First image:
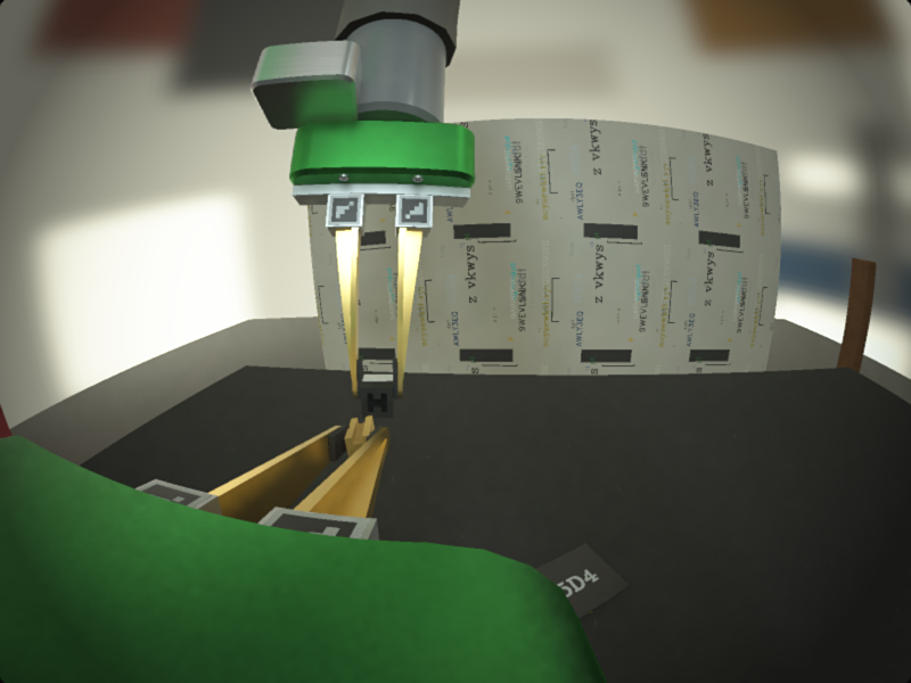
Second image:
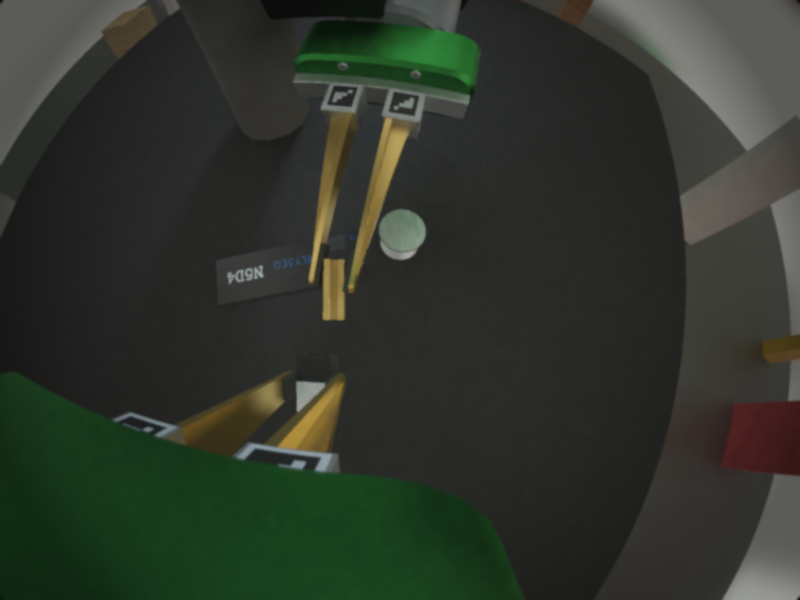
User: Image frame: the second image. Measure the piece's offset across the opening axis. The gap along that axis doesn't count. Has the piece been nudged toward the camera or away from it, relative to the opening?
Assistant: Away from it
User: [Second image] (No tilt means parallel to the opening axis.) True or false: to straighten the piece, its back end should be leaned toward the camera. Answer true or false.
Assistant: false
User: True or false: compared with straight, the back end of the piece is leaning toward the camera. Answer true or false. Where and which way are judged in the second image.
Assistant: true
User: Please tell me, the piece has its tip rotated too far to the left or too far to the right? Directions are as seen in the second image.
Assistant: Too far to the right.
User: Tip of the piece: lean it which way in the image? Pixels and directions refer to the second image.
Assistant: Left
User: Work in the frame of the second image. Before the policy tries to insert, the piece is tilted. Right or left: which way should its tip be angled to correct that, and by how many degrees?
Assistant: Left, 2 degrees
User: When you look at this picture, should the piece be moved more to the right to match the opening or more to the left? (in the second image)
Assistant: left
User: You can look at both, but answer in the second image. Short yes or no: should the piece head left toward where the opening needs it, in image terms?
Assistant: Yes
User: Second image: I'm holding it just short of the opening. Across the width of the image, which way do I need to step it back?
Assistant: To the left.
